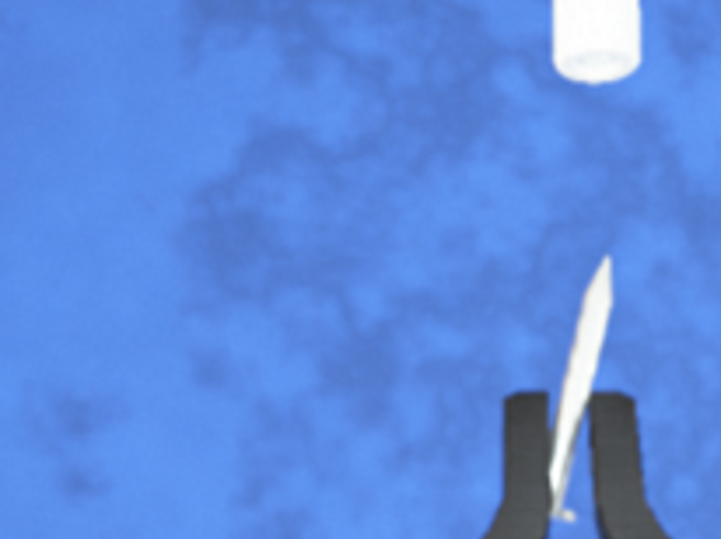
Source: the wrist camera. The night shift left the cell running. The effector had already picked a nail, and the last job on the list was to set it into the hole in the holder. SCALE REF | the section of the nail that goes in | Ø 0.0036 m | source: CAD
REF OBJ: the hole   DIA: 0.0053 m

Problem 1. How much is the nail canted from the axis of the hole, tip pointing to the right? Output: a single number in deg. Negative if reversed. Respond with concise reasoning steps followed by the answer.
Tip at (607, 258)
30 mm back along its center line: (553, 480)
If it were straight, that would be at (610, 487)
The difference has a component of 56.4 px to the left
At about 7.89 px/mm, that's 56.4 / 7.89 = 7.1 mm
Its back end leans asin(7.1 / 30) = 14° that way, so its tip points to the right
So: 14
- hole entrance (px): (596, 65)
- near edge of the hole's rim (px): (596, 56)
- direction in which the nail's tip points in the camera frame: [0.24, -0.96, 0.12]
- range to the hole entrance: 17.4 cm

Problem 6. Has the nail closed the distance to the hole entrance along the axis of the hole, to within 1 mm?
no
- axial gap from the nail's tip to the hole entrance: 26.5 mm
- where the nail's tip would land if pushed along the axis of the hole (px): (606, 64)
